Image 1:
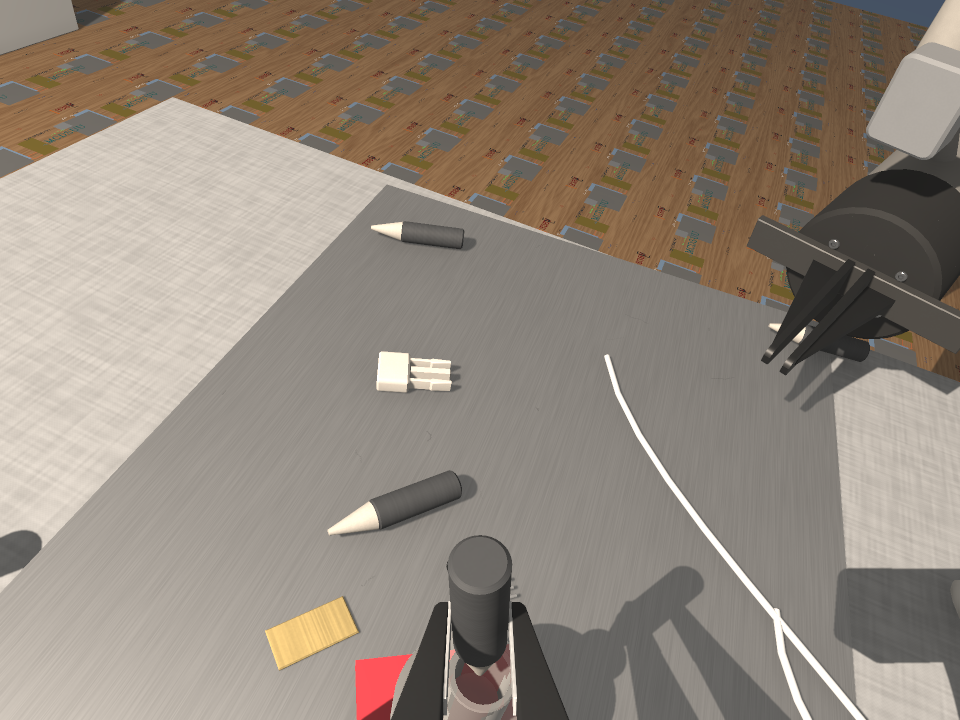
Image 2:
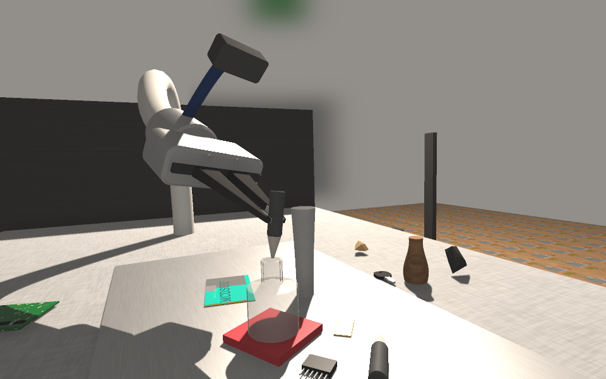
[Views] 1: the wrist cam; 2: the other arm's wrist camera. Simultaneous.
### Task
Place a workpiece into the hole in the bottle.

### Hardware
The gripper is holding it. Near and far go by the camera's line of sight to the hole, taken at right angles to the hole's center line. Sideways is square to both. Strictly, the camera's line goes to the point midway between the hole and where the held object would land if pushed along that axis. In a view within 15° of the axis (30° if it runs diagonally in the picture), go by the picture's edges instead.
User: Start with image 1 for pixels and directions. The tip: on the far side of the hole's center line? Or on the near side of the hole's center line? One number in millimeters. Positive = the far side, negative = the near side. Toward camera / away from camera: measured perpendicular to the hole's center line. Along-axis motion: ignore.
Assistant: 0.2
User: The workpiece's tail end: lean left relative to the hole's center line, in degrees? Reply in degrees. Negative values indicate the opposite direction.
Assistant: 8
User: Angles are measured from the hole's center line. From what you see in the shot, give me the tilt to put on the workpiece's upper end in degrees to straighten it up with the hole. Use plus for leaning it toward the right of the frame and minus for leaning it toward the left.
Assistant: 8°
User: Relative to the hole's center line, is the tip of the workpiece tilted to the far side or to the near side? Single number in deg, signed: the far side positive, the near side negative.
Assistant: 3
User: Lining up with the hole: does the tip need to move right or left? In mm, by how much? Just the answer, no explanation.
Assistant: 1.0 mm right
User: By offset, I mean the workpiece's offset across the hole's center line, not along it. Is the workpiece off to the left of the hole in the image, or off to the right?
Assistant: It's off to the left.
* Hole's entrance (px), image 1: [482, 674]
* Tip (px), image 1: [479, 671]
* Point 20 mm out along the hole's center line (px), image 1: [495, 643]
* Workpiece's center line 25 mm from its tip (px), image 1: [479, 630]
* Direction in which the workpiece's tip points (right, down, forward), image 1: [0.00, 0.71, 0.71]
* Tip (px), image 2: [272, 258]
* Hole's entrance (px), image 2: [271, 259]
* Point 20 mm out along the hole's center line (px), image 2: [270, 236]
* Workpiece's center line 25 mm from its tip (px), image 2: [274, 228]
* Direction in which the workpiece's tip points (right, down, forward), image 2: [-0.07, 1.00, -0.03]
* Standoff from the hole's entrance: 0.9 mm
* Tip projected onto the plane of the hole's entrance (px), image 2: [272, 259]
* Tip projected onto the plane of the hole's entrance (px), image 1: [479, 672]
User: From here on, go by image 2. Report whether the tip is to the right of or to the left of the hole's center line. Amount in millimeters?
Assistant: 1.0 mm right
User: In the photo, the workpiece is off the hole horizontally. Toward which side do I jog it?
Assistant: The left side
